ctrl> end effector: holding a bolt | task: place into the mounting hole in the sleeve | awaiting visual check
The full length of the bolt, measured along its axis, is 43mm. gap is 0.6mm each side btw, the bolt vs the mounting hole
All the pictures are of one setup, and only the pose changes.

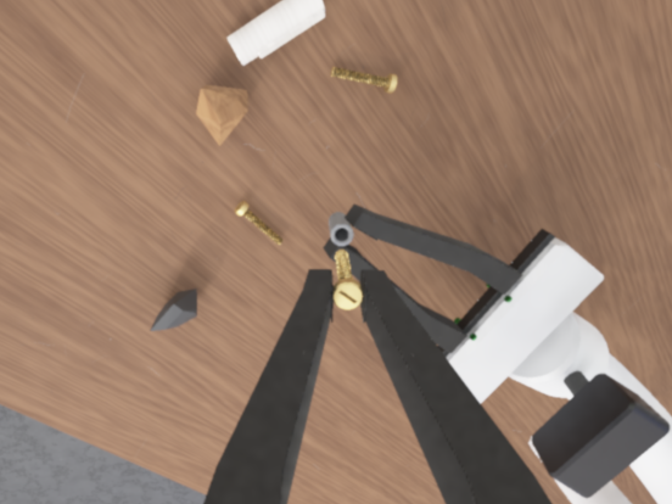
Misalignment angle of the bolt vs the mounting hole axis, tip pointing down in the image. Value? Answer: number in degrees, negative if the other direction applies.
-5
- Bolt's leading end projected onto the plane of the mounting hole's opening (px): (339, 247)
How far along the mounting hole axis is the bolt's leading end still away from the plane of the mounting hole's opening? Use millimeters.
Unclear when looking along the axis: probably 3 to 24 mm. A side view would help.

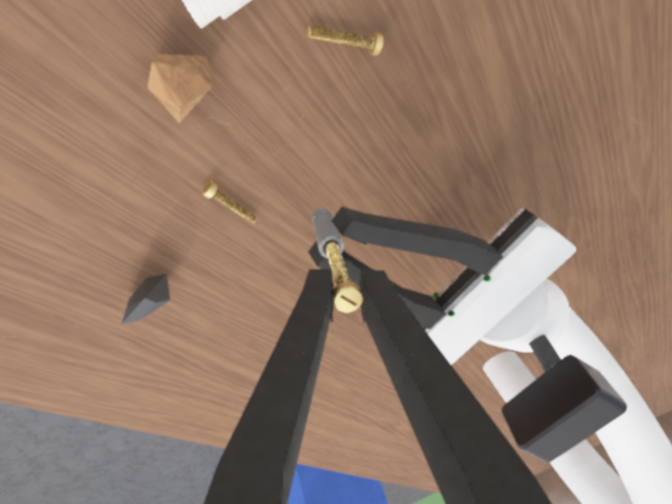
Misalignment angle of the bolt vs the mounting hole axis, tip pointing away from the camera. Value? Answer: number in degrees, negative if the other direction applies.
0
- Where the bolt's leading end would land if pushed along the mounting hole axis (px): (331, 247)
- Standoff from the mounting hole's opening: 0.2 mm

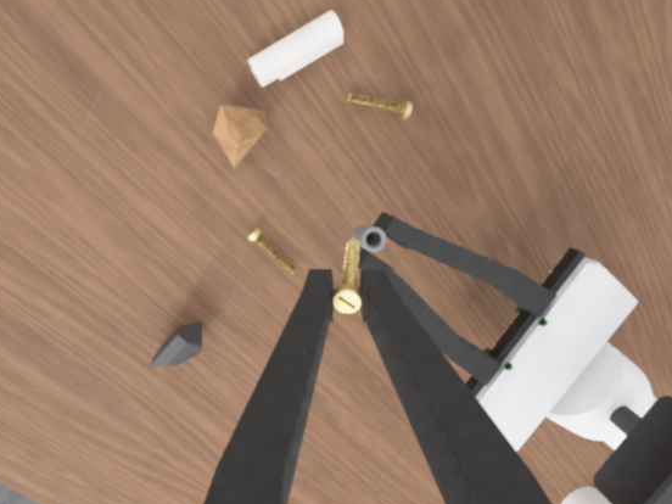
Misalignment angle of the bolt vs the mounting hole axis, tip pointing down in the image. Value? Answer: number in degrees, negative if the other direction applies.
-26
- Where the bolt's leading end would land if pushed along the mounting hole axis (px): (352, 244)
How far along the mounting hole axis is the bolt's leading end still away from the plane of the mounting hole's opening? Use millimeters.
Unclear when looking along the axis: probably 0 to 10 mm. A side view would help.

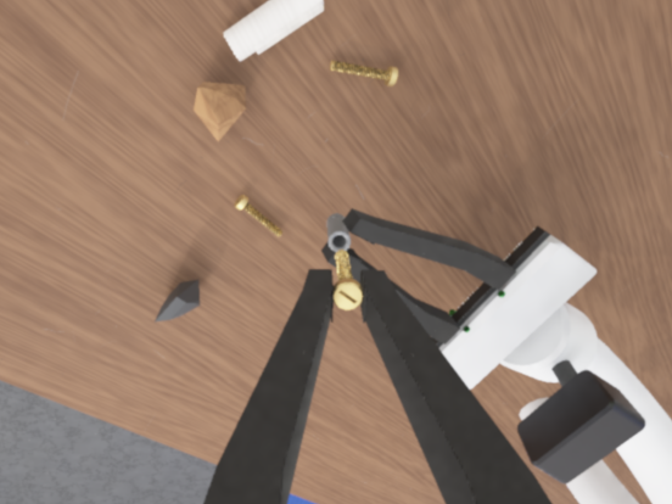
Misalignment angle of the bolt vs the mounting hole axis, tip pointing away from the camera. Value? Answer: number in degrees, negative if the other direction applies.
0
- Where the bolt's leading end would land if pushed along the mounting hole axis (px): (339, 242)
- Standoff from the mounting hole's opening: 19.2 mm

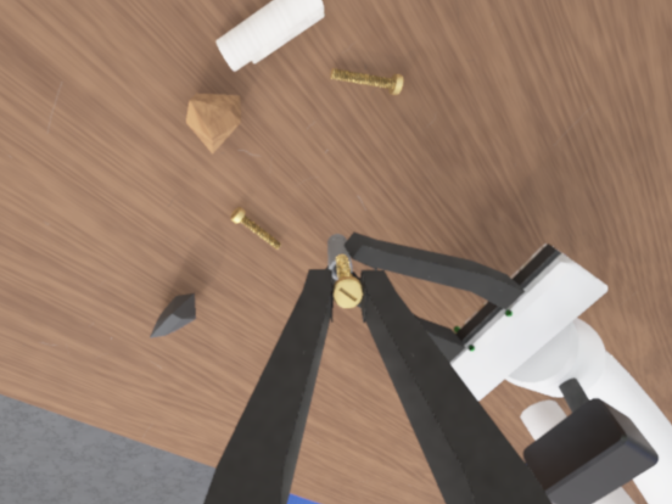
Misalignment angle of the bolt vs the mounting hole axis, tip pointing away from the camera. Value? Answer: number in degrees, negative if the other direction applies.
6
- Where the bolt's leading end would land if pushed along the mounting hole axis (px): (341, 257)
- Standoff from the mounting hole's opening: 3.1 mm

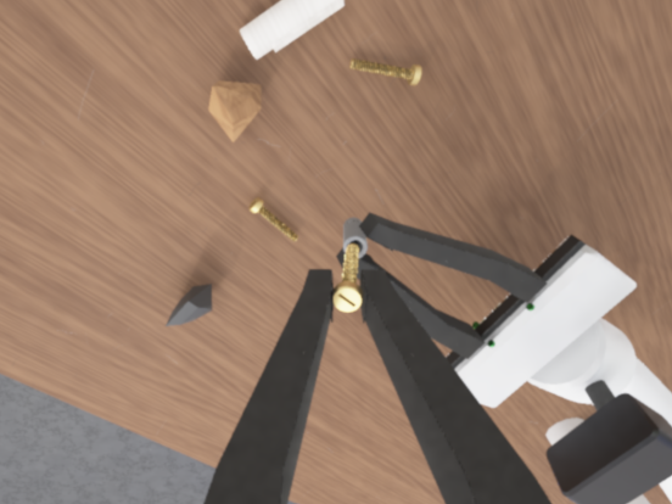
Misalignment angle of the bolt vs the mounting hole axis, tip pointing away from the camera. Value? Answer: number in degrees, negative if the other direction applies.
-7
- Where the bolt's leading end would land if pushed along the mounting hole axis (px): (352, 243)
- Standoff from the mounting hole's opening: 7.6 mm

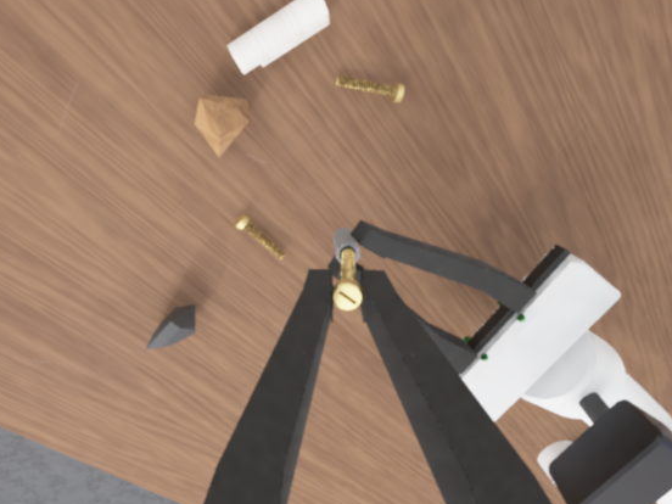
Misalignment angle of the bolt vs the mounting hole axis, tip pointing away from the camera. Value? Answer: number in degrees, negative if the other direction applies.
-5
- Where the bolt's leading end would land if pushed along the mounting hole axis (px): (348, 253)
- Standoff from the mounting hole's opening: 1.8 mm
